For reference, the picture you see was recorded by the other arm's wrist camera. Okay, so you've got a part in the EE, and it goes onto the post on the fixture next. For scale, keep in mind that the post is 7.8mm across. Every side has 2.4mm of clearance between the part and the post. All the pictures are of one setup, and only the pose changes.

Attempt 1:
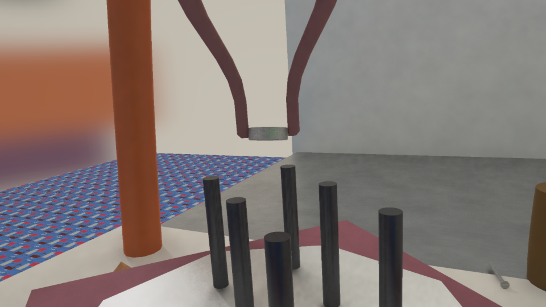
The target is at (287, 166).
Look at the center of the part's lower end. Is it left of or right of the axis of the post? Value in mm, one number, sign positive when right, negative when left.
-9.1
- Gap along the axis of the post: 15.3 mm

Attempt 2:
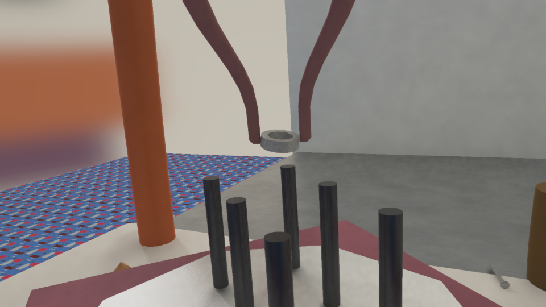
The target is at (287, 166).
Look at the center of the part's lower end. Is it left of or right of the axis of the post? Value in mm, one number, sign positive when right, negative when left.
-3.6
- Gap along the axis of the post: 11.0 mm

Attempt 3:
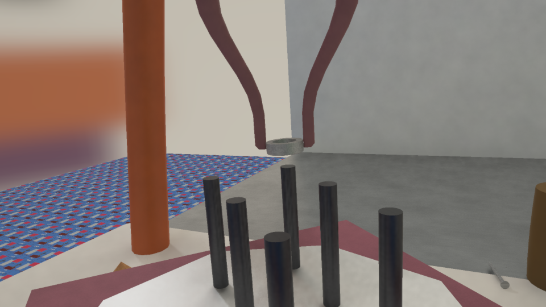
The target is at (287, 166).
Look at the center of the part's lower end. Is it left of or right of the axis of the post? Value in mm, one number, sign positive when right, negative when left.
-0.9
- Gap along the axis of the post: 6.9 mm

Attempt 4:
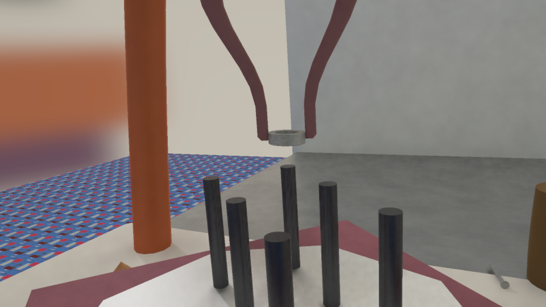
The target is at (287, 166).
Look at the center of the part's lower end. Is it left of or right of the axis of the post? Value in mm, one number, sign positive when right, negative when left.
0.2
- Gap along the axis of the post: 11.0 mm

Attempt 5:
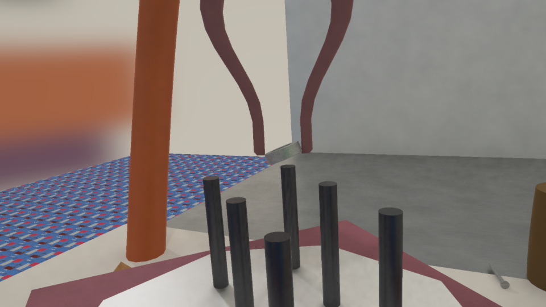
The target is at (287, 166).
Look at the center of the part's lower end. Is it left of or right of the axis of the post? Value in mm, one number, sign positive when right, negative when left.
-1.0
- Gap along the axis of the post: 3.4 mm

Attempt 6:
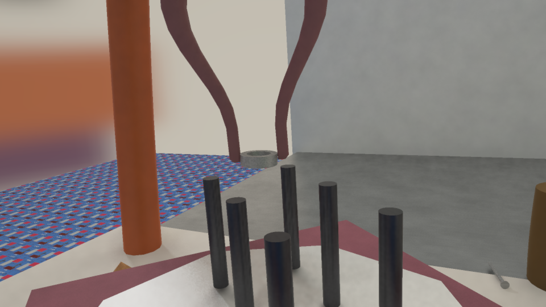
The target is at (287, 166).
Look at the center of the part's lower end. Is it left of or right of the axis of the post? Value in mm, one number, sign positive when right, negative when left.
-14.8
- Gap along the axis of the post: 1.4 mm

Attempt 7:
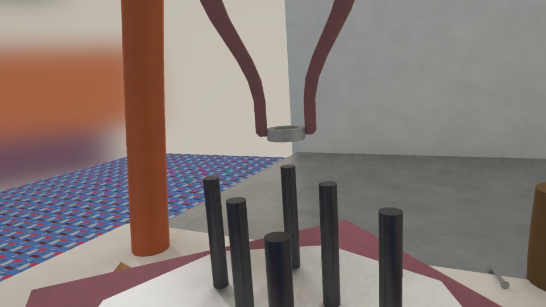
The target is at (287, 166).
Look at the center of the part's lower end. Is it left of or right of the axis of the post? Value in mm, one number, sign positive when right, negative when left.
0.0
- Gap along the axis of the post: 14.0 mm

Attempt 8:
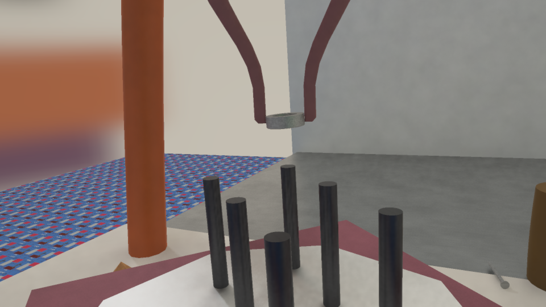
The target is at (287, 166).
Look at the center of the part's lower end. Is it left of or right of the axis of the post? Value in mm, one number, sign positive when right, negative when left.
0.0
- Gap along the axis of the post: 20.8 mm
